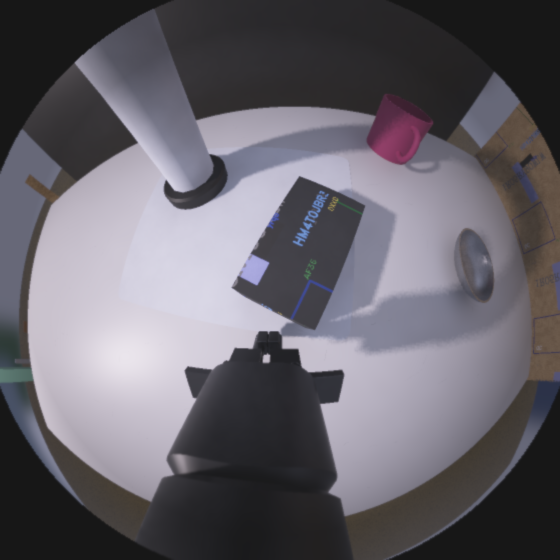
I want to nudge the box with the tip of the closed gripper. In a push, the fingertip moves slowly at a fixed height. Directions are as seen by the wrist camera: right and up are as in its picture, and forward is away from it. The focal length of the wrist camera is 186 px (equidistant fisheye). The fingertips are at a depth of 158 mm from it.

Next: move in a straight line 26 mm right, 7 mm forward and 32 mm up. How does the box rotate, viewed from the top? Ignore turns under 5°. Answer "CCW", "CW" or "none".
CCW
